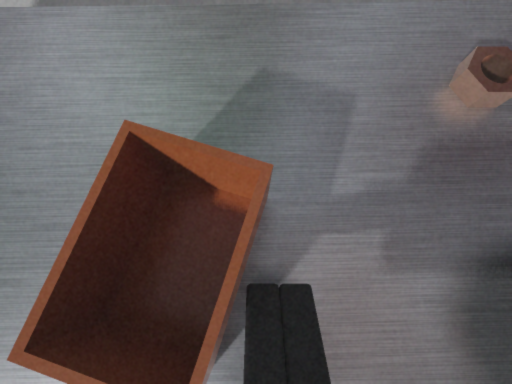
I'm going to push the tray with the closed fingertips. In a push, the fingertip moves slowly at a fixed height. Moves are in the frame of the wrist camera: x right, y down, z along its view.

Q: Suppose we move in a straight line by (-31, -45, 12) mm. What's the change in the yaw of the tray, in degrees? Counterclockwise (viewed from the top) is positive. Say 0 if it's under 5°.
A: 18

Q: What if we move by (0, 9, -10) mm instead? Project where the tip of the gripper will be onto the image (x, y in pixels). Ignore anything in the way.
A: (280, 322)

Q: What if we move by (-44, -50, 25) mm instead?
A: (188, 178)

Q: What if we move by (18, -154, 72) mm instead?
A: (295, 30)

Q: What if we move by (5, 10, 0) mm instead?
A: (288, 314)

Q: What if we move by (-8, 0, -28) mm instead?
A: (260, 323)
